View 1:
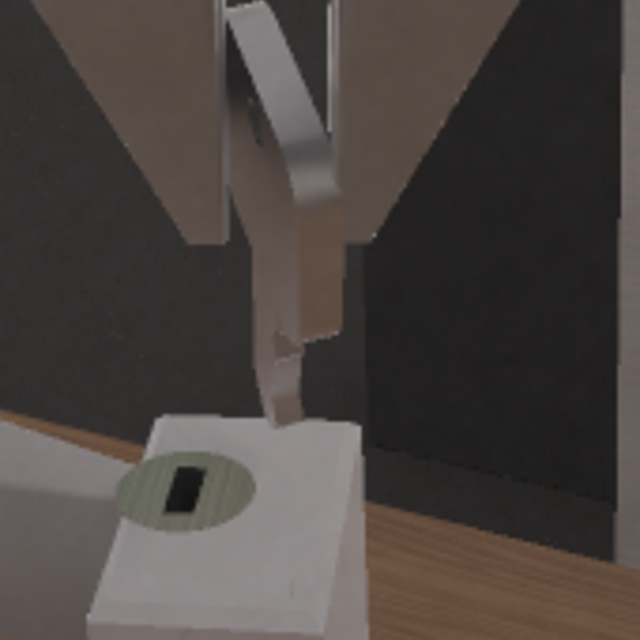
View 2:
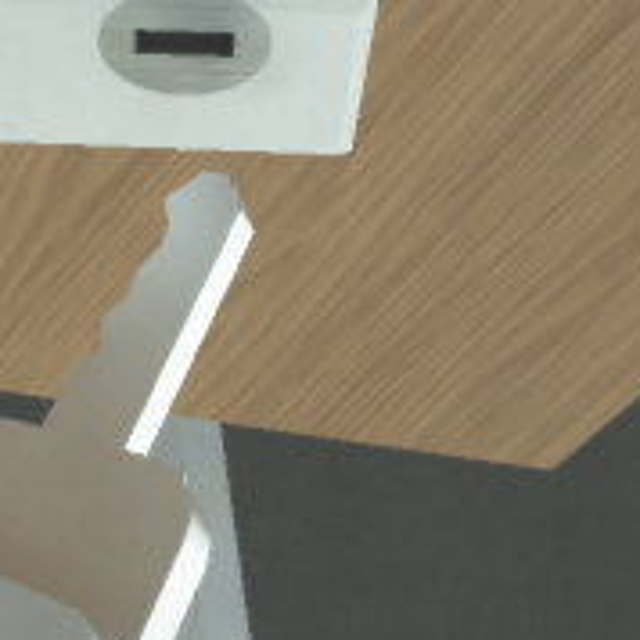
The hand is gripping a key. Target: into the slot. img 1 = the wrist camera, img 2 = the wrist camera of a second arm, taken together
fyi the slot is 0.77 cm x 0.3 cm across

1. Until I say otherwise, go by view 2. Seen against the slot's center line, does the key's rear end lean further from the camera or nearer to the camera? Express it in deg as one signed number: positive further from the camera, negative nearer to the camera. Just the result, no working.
4

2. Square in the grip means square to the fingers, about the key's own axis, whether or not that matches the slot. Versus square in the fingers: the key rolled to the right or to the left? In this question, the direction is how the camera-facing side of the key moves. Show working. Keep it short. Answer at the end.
Across its leading end, its midline runs from (209, 181) to (233, 185)
Square in the fingers, that would run from (208, 179) to (234, 188)
So it's rolled about 17° to the left
Answer: Left

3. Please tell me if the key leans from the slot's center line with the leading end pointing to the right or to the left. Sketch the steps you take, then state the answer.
Leading end at (221, 183)
30 mm back along its center line: (46, 533)
If it were straight, that would be at (222, 559)
The difference has a component of 177.1 px to the left
At about 14.75 px/mm, that's 177.1 / 14.75 = 12.0 mm
Its rear end leans asin(12.0 / 30) = 24° that way, so its leading end points to the right
Answer: Right

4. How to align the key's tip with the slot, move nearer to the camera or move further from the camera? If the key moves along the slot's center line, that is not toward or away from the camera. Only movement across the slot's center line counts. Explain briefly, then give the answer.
View 2: leading end at (221, 183), slot at (184, 42)
View 1: leading end at (280, 415), slot at (185, 490)
Let g be the gap along the axis, d the offset away from view 2's camera, and s the offset to the right in view 2
s ≈ 2.9 mm
In view 2 it looks 10.8 mm out along the axis: 0.78 g + 0.62 d - 0.01 s = 10.8
In view 1 it looks 9.4 mm across the axis (right is positive): 0.99 d + 0.17 s = 9.4
Solving: g = 6.7 mm, d = 9.0 mm
Answer: Nearer

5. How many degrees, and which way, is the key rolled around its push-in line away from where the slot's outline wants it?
24° counterclockwise.

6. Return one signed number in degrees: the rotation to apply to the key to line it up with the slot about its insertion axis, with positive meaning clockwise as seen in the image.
24

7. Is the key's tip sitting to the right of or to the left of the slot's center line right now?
Right
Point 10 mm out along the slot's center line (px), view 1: (178, 400)
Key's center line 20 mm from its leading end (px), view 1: (278, 285)
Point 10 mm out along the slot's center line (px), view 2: (182, 151)
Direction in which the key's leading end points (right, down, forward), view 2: [0.42, -0.71, 0.57]
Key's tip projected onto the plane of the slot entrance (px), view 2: (221, 114)
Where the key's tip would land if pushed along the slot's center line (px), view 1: (283, 474)
